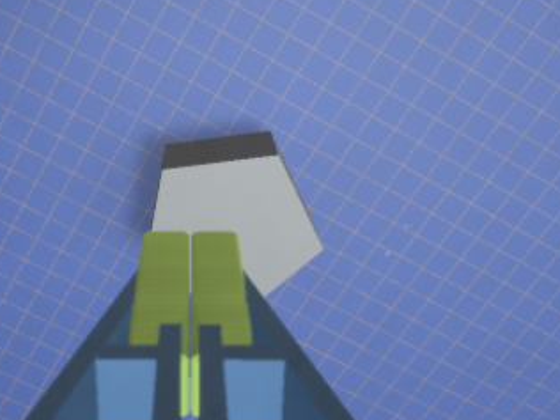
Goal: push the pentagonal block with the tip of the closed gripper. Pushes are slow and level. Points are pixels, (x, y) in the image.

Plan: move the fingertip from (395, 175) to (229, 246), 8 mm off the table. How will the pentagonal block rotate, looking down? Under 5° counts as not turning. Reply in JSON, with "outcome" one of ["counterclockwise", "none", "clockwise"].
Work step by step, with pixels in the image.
In the image, it goes mostly left.
The center of mass is at (228, 218). Projected to the push's height, it's at (227, 211).
The push's line passes below the center of mass.
Pushing left, below the center of mass, turns it clockwise.
Answer: {"outcome": "clockwise"}
